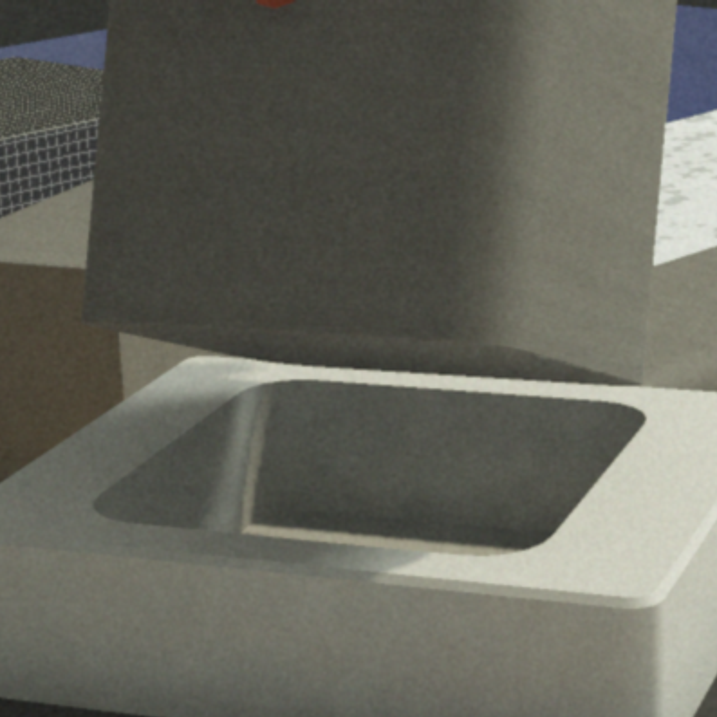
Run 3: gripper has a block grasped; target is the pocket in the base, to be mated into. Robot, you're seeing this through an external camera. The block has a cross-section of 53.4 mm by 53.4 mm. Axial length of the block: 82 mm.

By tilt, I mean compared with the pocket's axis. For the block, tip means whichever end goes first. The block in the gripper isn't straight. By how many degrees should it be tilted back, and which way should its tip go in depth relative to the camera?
21°, tip away from the camera
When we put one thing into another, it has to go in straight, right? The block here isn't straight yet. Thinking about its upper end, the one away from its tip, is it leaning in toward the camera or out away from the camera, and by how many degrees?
Out away from the camera, 21 degrees.
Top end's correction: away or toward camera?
toward
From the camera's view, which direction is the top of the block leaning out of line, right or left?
Right
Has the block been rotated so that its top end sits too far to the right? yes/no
yes
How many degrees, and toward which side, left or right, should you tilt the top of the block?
8 degrees, left
